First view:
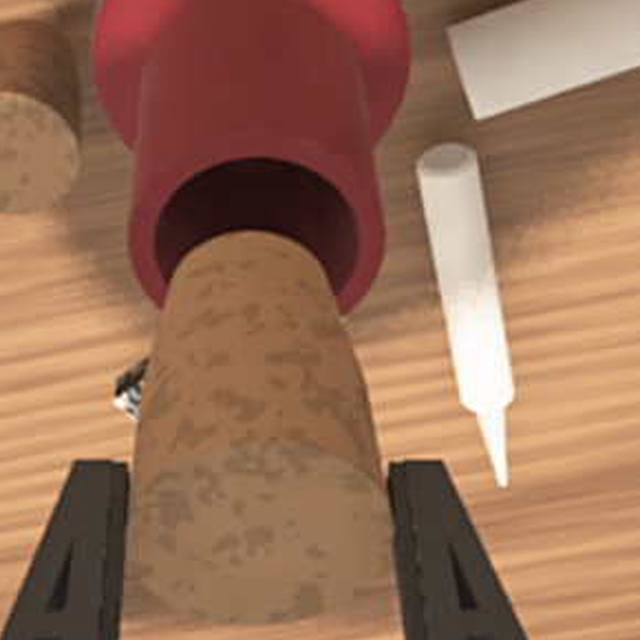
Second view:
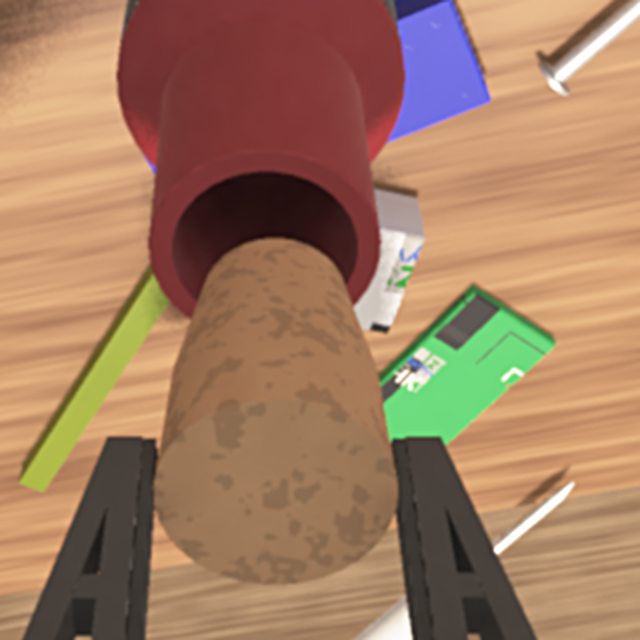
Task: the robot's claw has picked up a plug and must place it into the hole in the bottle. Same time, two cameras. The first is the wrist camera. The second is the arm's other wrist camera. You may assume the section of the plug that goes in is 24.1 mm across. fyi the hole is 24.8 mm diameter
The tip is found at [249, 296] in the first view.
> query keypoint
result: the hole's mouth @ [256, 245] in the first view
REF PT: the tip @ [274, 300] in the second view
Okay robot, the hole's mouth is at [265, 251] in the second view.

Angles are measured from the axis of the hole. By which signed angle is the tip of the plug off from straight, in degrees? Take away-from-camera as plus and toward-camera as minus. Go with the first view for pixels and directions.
-3°
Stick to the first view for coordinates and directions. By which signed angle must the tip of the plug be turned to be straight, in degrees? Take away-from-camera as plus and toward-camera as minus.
+3°
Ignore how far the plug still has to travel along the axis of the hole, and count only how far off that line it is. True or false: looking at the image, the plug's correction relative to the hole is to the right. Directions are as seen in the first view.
True
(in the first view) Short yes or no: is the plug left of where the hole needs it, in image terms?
Yes
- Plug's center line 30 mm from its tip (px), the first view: [257, 486]
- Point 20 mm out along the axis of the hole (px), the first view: [260, 348]
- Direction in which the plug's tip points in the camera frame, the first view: [-0.04, -0.62, 0.78]
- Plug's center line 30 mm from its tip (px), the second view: [275, 453]
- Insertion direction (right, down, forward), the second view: [-0.02, -0.58, 0.81]
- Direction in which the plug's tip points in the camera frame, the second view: [-0.01, -0.54, 0.84]
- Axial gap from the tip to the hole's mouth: 11 mm
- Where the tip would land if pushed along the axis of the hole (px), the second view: [273, 252]
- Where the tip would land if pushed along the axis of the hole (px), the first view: [248, 244]
